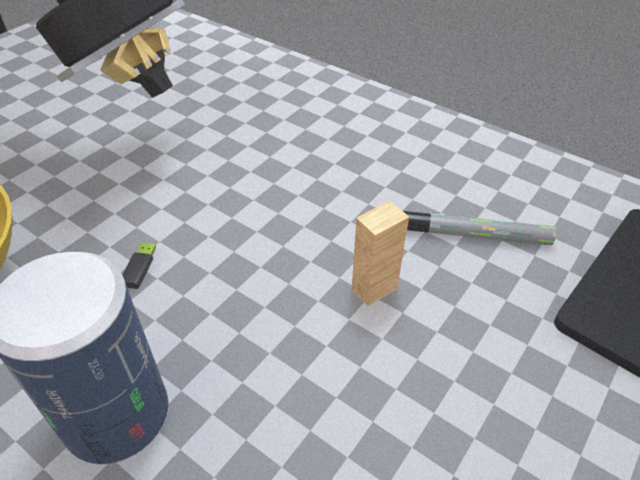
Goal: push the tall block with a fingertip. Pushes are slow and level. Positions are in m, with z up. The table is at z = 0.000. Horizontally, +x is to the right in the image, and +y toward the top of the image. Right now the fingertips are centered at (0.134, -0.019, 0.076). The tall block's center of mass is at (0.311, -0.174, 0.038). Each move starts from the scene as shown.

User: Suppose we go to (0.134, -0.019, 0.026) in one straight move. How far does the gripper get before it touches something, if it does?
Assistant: All the way

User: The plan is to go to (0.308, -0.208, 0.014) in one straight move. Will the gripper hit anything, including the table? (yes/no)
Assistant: yes

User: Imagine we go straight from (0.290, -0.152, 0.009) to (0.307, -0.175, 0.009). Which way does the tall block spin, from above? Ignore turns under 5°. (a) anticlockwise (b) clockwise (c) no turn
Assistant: a

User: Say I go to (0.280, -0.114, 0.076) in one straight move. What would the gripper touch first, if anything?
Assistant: Nothing
